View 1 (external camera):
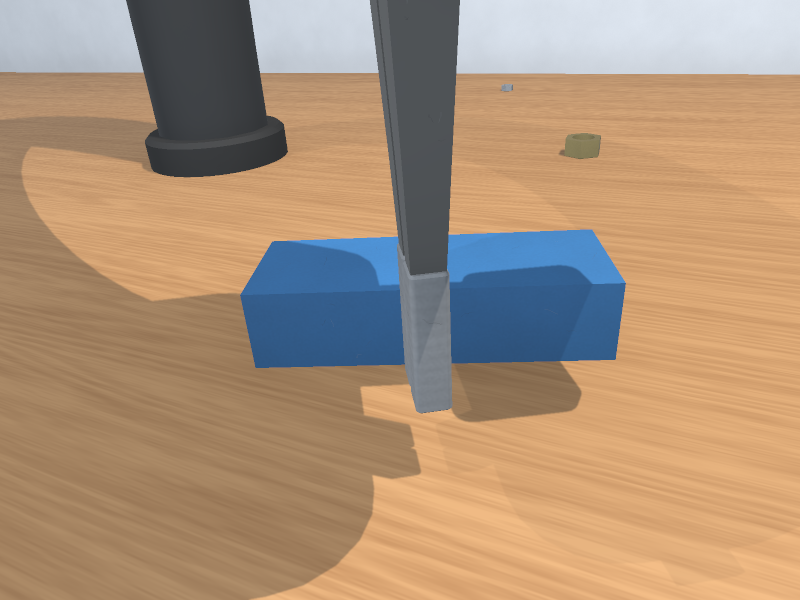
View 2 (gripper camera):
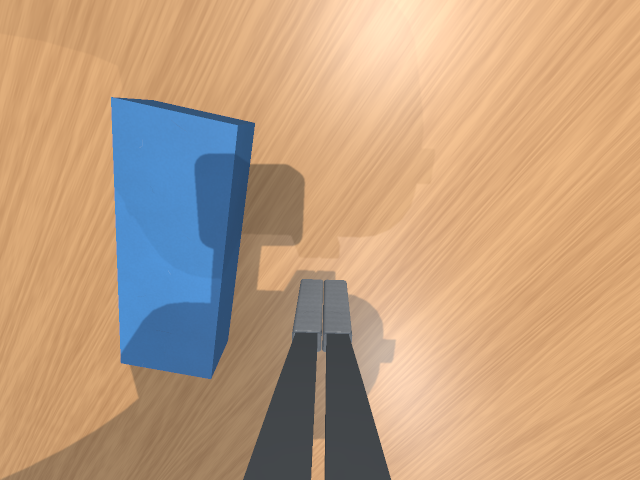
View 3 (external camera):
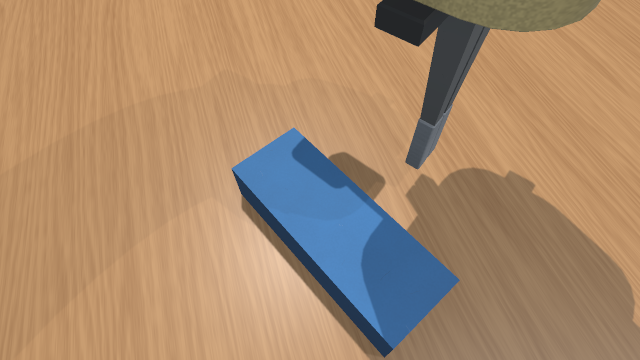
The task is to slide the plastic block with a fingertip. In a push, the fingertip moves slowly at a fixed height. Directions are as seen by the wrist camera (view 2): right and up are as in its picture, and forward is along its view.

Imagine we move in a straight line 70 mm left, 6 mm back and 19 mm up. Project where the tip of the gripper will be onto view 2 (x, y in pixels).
(134, 238)

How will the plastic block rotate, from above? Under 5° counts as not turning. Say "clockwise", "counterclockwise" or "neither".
counterclockwise

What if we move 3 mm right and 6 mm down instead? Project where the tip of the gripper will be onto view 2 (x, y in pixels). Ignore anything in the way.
(332, 303)

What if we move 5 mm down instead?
(322, 300)
